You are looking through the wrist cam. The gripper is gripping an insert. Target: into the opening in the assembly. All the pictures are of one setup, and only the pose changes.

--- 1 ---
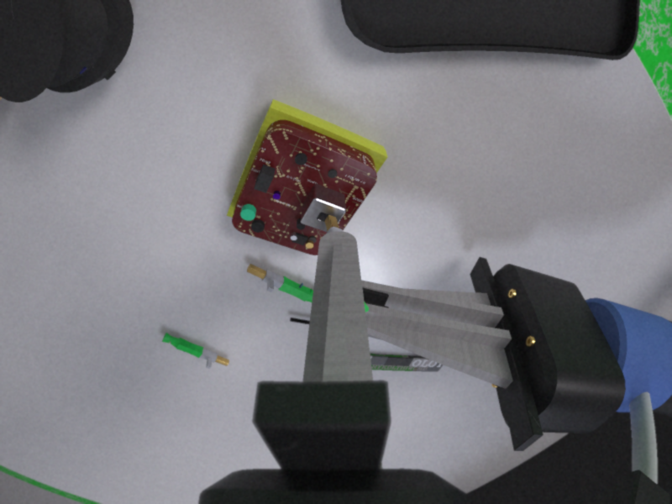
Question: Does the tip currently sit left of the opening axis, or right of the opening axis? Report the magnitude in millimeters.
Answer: Right, 3.3 mm
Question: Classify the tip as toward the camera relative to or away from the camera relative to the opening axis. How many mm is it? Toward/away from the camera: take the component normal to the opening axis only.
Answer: Toward, 0.5 mm
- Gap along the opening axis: 2.3 mm

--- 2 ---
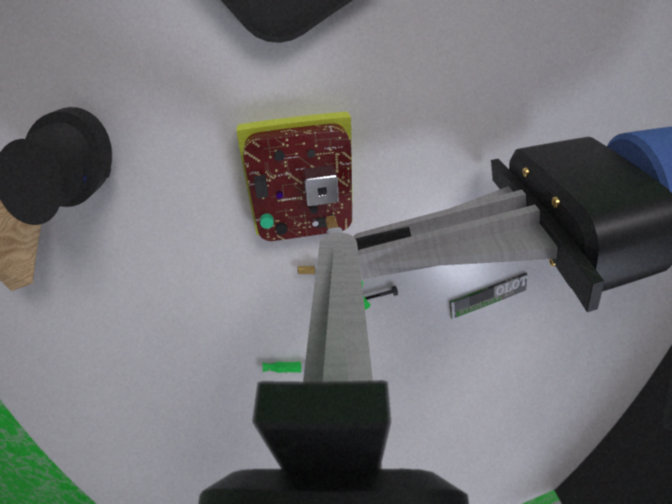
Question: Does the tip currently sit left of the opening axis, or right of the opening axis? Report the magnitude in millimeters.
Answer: 0.0 mm
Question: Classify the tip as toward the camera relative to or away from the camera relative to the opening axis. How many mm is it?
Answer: 0.0 mm
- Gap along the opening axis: 24.8 mm

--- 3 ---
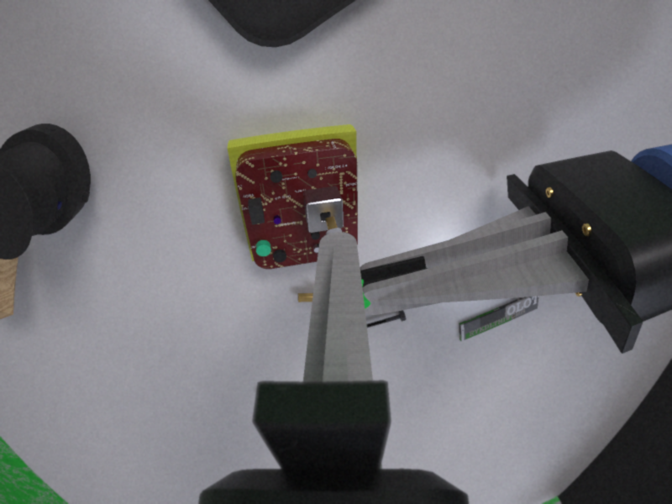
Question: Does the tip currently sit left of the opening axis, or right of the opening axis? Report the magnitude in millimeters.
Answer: Right, 1.5 mm
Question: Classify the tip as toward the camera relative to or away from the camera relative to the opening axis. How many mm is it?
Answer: Away, 2.8 mm
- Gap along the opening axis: 0.2 mm

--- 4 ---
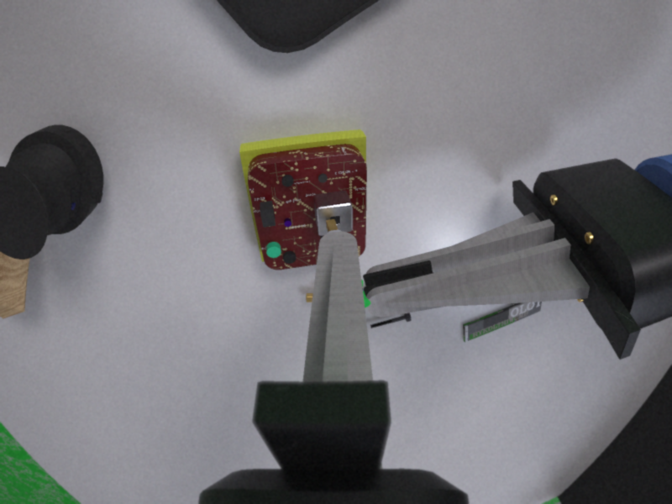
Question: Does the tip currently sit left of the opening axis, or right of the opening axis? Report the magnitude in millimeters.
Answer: Left, 2.4 mm
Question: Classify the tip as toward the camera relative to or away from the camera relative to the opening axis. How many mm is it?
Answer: Toward, 0.6 mm
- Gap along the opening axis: 1.8 mm

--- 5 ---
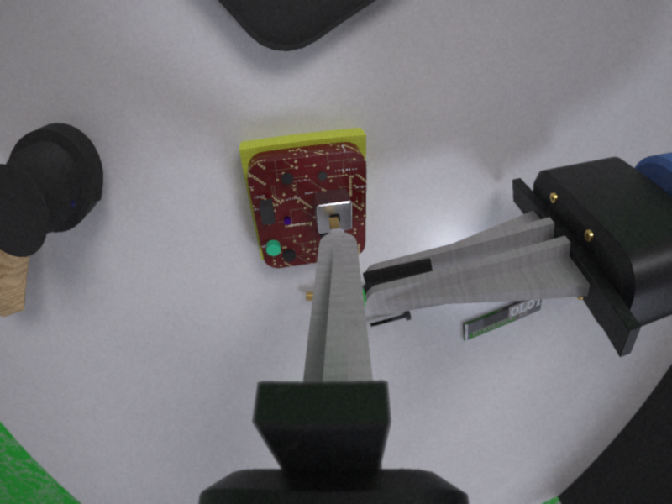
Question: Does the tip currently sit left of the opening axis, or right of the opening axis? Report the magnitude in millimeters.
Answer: Left, 1.0 mm
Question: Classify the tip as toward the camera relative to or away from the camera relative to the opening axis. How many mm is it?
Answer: Toward, 0.6 mm
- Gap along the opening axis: 2.4 mm
